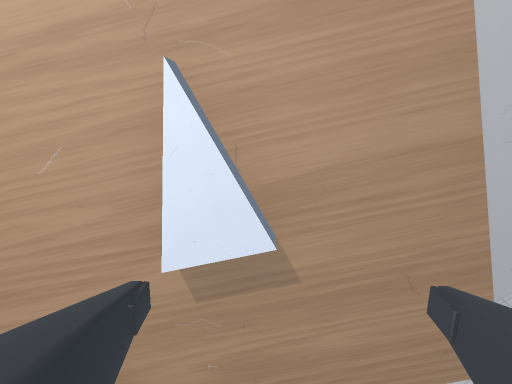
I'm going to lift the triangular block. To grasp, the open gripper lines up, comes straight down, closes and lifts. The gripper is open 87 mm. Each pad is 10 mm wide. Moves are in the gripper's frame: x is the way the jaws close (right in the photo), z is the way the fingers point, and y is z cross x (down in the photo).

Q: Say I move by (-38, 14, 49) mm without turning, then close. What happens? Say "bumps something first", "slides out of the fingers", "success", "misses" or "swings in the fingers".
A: misses
